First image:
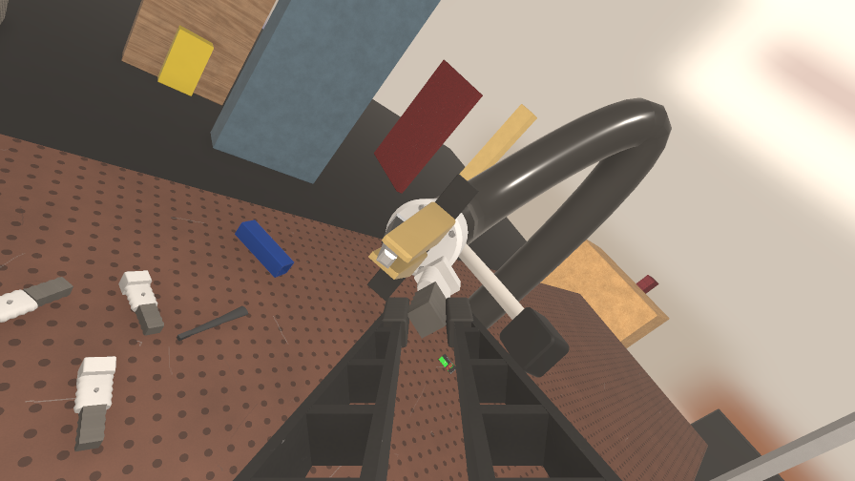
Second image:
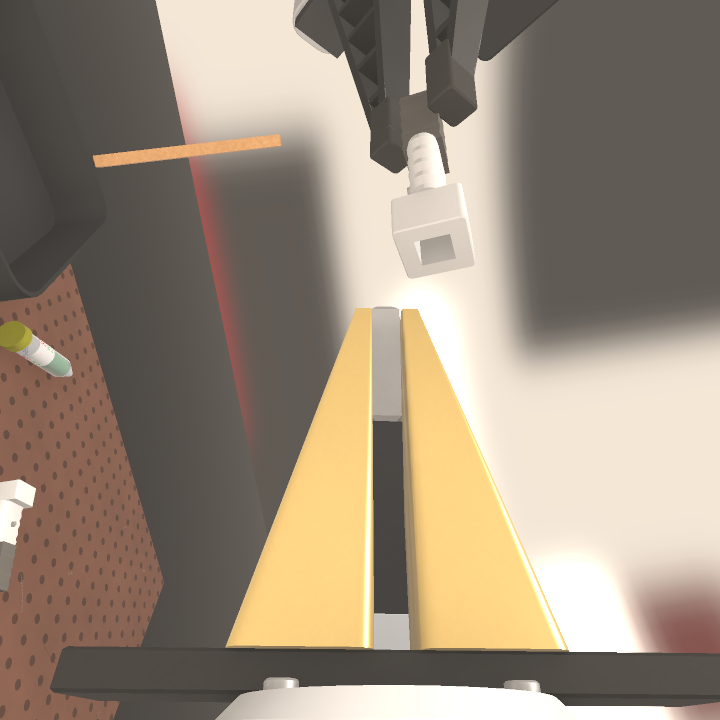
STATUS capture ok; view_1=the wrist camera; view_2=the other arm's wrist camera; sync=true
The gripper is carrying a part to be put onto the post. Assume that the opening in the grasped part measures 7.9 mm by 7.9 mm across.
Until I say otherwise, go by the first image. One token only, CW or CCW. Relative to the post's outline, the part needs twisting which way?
CCW
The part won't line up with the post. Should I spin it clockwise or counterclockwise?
Spin it 19° counterclockwise.
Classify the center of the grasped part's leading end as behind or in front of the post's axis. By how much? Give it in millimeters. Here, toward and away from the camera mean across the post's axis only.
Behind, 5.0 mm
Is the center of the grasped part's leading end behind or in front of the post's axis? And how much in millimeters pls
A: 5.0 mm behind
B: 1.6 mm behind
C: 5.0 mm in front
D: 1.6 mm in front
A
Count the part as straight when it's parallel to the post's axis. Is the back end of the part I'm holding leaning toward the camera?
Yes.
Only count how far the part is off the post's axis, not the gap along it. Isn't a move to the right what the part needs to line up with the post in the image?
No
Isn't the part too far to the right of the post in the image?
Yes
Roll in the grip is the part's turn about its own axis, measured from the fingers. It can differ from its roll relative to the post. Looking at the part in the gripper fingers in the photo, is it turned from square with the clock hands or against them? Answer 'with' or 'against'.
against
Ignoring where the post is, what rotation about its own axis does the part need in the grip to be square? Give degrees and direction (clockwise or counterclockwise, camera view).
32° clockwise
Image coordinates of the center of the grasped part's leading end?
[438, 276]
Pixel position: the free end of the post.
[386, 260]
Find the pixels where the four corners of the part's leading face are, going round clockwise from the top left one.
[416, 270], [444, 254], [461, 282], [433, 298]
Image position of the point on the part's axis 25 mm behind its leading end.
[433, 293]
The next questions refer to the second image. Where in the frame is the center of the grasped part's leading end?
[435, 250]
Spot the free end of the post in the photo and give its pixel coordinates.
[384, 310]
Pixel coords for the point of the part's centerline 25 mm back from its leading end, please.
[427, 176]
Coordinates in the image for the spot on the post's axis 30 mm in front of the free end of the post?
[383, 219]
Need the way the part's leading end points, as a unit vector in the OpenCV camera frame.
[0.00, 0.85, -0.53]
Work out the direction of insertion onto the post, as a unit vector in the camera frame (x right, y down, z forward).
[-0.01, 0.92, -0.40]
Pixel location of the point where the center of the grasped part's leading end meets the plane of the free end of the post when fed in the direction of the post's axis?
[435, 256]
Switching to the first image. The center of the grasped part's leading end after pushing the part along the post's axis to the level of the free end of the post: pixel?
[438, 275]
